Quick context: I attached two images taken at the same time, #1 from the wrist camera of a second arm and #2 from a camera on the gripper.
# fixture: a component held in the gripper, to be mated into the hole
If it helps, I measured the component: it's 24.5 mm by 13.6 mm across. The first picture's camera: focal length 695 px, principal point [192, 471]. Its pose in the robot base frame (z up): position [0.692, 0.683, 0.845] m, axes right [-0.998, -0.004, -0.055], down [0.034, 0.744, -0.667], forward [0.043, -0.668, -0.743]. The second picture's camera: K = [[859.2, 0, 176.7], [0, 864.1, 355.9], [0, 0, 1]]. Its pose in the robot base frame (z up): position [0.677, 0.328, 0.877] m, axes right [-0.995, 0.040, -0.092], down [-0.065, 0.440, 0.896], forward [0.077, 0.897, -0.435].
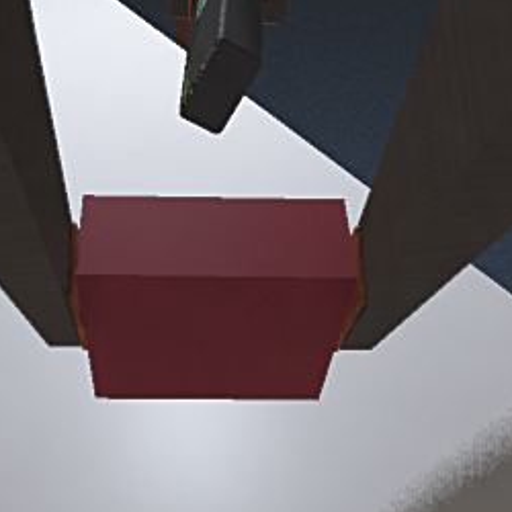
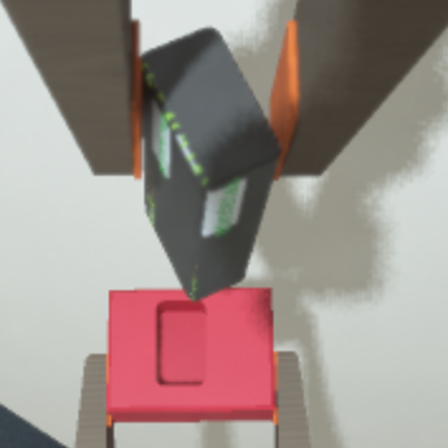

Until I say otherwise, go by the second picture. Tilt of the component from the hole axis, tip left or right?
Left
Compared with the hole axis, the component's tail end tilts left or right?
Right
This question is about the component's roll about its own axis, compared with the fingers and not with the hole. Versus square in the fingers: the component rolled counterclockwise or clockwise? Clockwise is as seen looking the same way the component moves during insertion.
Counterclockwise
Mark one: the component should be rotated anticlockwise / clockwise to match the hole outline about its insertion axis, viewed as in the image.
clockwise
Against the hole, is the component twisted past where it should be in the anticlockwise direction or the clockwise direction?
anticlockwise
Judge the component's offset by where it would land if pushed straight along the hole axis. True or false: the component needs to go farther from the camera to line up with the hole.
False
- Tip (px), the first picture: [218, 90]
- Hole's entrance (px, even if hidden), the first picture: [196, 271]
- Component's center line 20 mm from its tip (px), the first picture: [222, 47]
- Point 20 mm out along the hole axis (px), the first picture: [195, 206]
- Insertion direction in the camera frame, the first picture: [0.01, 0.87, -0.49]
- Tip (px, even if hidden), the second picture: [194, 242]
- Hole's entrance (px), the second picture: [180, 342]
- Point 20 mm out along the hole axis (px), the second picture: [176, 324]
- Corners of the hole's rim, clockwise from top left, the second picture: [155, 300], [205, 299], [206, 385], [155, 386]
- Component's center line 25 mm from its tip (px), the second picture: [200, 193]
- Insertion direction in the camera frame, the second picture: [0.06, 0.23, 0.97]
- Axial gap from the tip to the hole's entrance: 70 mm
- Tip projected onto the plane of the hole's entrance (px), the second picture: [204, 329]
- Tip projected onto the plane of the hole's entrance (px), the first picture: [227, 285]
